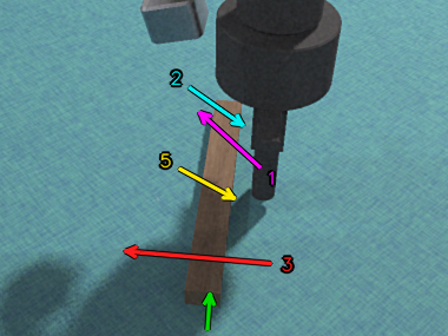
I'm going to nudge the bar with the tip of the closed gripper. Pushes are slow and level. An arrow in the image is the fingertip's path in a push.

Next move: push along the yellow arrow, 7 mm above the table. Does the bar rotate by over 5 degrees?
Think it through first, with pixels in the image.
The push goes from (180, 169) to (233, 198).
In the image, it goes mostly right.
The center of mass is at (217, 188).
The push's line passes through the center of mass.
Pushing right, through the center of mass, slides it with almost no turn.
Answer: No.
